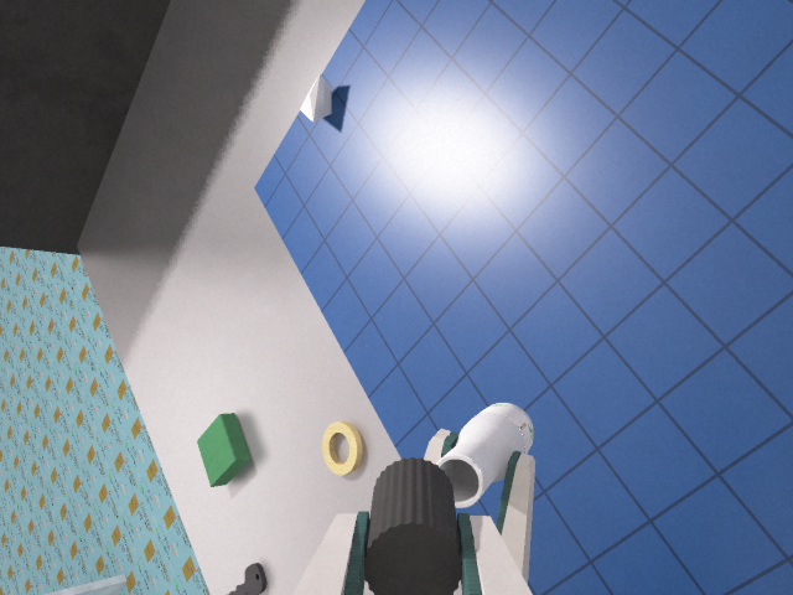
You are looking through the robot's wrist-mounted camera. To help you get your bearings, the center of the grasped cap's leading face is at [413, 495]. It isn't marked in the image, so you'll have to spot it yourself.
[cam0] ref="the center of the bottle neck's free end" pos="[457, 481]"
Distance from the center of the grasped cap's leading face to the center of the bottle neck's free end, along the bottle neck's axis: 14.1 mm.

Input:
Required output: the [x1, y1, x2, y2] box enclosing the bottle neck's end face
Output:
[431, 454, 483, 508]
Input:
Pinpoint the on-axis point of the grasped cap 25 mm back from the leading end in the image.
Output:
[412, 562]
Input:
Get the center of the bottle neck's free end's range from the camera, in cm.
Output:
15.5 cm
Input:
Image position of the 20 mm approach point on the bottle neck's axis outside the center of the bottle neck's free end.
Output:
[432, 507]
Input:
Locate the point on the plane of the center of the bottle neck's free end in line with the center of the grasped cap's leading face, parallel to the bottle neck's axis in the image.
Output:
[432, 478]
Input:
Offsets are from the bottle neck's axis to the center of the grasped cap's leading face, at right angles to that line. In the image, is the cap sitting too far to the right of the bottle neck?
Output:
No
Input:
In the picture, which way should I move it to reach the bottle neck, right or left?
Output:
right
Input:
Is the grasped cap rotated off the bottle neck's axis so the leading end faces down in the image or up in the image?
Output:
up
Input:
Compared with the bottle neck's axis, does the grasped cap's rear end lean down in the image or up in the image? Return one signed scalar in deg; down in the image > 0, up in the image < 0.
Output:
10
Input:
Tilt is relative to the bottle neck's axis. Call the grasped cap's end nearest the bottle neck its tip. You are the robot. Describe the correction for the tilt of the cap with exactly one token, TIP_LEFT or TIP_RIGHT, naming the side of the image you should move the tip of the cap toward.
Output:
TIP_RIGHT
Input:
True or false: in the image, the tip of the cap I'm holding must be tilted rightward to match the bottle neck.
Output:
True
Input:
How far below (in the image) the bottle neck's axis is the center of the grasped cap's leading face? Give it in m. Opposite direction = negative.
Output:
-0.0002
